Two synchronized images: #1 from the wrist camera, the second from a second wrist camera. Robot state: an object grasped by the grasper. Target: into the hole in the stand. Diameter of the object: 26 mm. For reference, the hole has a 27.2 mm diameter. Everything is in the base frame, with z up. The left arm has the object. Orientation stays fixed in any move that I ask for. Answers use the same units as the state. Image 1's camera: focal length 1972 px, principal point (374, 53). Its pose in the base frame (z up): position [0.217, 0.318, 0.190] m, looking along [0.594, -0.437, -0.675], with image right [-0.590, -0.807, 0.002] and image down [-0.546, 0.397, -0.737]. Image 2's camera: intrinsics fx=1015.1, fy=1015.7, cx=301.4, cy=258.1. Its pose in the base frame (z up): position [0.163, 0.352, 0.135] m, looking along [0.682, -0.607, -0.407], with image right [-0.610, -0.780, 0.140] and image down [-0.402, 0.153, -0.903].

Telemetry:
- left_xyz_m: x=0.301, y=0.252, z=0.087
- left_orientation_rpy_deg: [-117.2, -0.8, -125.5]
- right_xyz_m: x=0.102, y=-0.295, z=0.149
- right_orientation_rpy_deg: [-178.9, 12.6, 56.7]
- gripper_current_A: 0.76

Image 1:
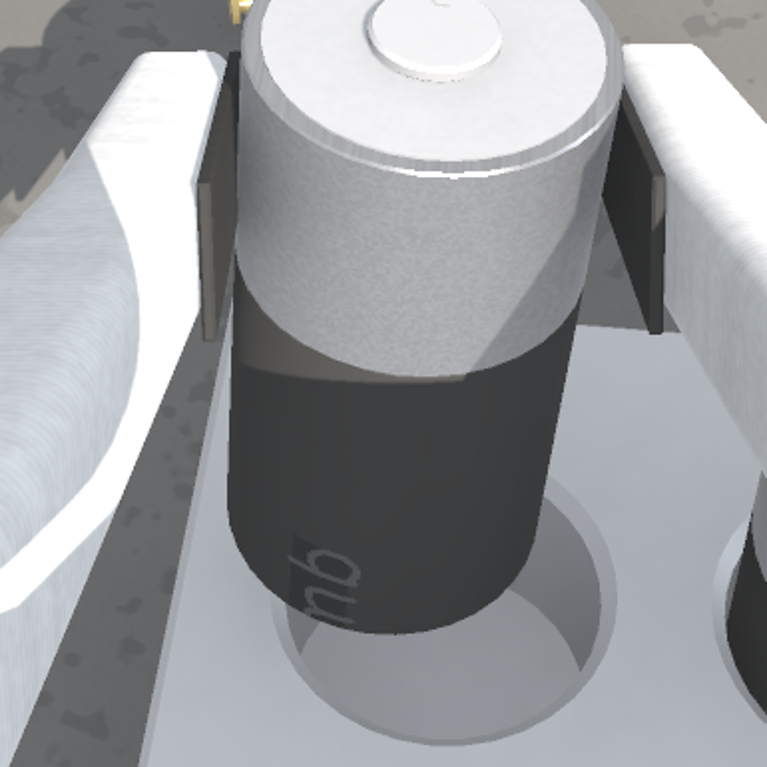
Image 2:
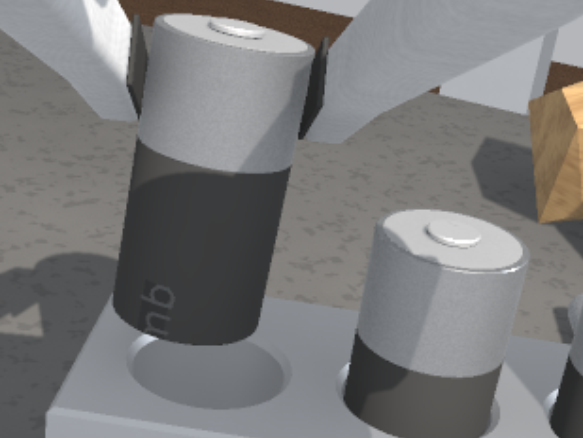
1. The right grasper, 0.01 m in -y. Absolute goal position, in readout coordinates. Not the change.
x=0.102, y=-0.305, z=0.149
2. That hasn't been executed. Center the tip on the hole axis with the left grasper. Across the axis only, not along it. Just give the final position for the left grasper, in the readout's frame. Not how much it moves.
x=0.296, y=0.249, z=0.087
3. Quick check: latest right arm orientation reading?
[-178.9, 12.6, 56.7]
